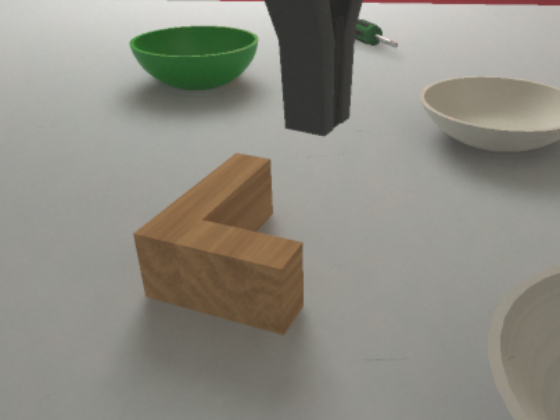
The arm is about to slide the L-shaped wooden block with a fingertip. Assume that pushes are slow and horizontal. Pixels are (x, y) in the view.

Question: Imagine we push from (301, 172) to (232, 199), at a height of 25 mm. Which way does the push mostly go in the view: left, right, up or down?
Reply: left

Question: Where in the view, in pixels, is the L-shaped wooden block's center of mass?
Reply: (222, 239)

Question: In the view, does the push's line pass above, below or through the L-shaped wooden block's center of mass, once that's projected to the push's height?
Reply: Above it

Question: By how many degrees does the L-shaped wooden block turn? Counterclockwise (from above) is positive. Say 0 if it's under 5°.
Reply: 14
